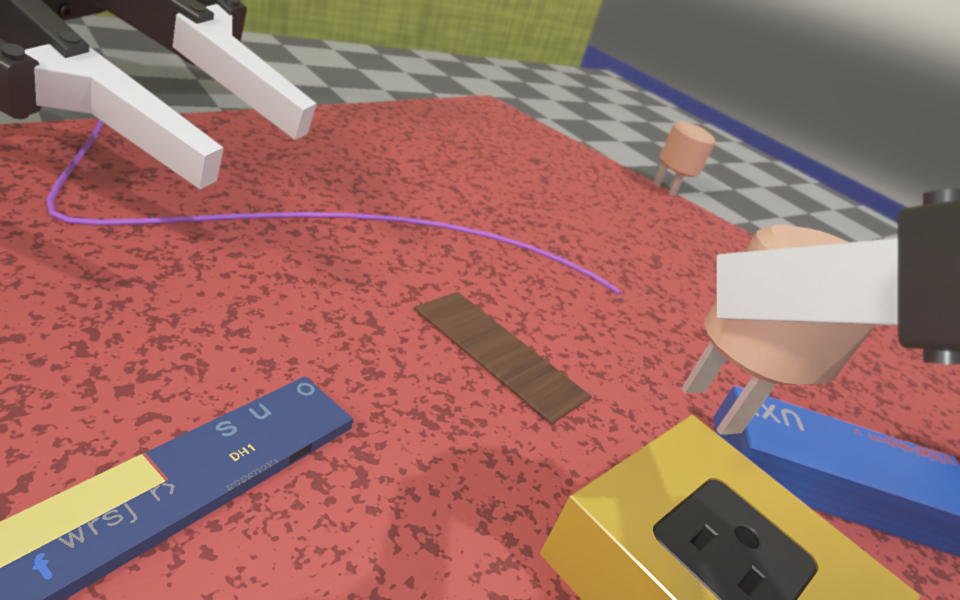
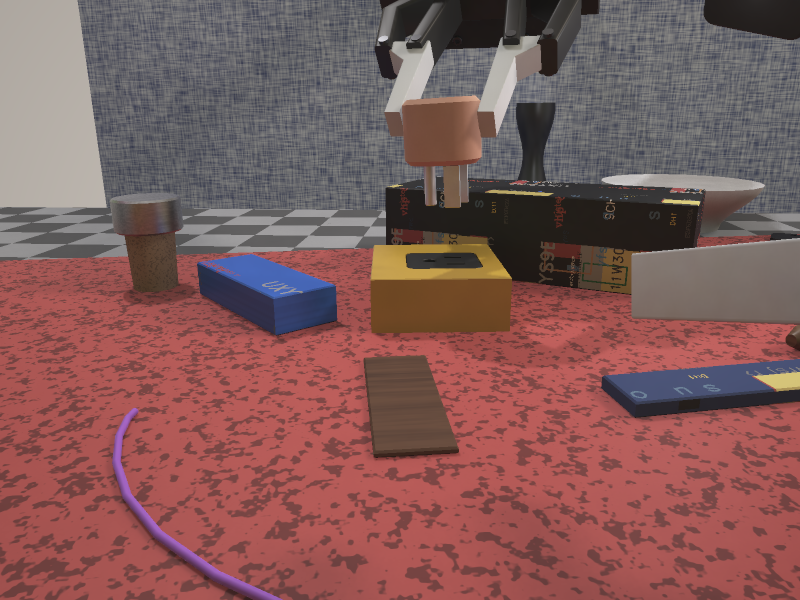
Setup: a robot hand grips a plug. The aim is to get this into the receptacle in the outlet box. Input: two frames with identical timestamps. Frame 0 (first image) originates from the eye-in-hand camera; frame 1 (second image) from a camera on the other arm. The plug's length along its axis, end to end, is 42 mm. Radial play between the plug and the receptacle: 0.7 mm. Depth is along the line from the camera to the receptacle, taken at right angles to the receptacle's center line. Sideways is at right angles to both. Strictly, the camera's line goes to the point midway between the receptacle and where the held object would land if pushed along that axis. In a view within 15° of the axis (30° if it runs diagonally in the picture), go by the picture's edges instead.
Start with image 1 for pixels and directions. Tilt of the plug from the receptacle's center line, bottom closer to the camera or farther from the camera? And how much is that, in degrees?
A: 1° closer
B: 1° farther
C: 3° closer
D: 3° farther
C

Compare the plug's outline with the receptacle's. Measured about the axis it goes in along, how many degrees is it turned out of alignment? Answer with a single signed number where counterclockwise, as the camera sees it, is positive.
-21 degrees

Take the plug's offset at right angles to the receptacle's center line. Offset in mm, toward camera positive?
-3.2 mm

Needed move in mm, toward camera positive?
3.2 mm
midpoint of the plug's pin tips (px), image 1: (726, 410)
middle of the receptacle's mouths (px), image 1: (736, 547)
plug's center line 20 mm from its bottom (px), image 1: (773, 341)
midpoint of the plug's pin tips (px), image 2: (444, 205)
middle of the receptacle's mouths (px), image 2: (442, 260)
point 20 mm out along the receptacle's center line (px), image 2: (443, 215)
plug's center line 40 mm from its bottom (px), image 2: (440, 103)
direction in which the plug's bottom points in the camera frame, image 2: [0.06, 0.95, 0.29]
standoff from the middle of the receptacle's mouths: 27.5 mm
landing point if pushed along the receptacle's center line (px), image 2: (443, 270)
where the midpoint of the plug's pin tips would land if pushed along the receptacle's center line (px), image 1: (674, 488)

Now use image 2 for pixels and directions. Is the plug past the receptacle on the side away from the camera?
No
